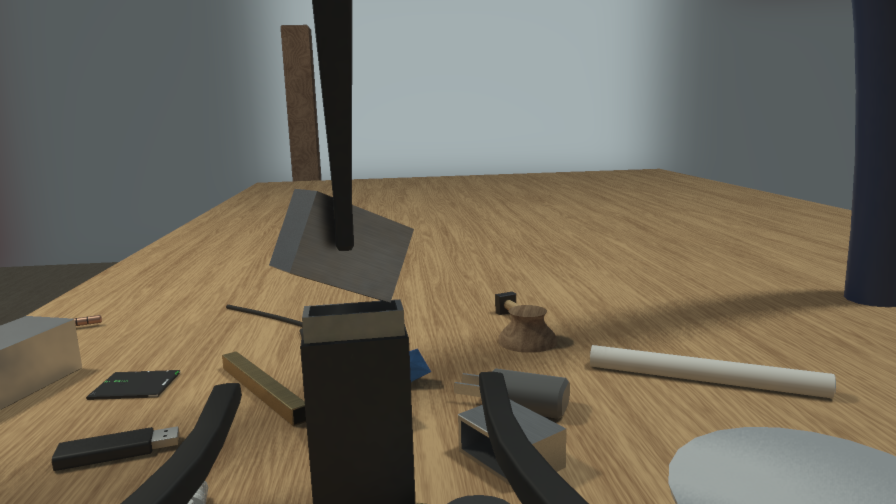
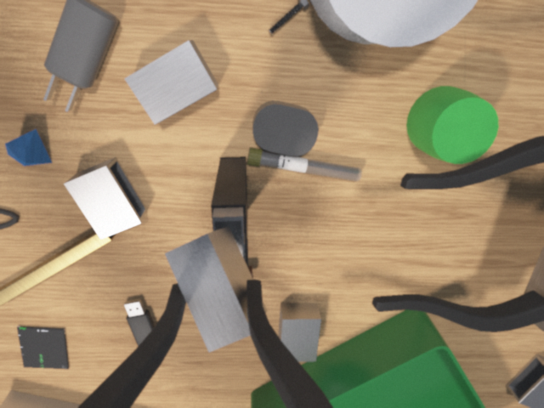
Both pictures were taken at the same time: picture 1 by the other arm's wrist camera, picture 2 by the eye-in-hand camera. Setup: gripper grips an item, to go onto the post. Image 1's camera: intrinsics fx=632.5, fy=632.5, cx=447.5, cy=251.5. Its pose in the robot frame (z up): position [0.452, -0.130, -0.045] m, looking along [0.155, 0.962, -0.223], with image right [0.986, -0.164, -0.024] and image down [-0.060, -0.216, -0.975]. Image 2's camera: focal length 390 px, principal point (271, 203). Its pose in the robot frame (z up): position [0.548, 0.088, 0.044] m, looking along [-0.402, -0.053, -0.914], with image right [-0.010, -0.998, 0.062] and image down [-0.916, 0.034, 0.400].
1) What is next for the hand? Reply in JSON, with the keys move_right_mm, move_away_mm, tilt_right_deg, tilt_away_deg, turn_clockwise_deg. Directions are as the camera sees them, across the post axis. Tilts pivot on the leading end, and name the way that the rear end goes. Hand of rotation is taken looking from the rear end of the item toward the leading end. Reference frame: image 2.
{"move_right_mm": -0.7, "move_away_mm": -7.6, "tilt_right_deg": 16, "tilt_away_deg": 21, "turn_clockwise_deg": 26}

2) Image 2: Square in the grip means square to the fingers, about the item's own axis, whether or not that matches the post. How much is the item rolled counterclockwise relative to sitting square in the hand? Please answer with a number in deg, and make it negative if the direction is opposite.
+23.4
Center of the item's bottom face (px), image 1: (330, 284)
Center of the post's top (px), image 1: (353, 308)
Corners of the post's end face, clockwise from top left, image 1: (304, 306), (400, 299), (403, 310), (301, 317)
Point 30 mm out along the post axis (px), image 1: (348, 229)
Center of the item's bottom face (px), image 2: (229, 276)
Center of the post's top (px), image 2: (229, 251)
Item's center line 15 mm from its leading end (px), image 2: (219, 284)
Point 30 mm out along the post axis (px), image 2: (227, 289)
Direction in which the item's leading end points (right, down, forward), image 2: [0.18, -0.04, 0.98]
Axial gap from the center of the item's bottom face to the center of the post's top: 9.5 mm
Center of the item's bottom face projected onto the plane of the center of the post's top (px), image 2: (230, 265)
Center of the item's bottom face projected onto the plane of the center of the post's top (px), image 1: (332, 309)
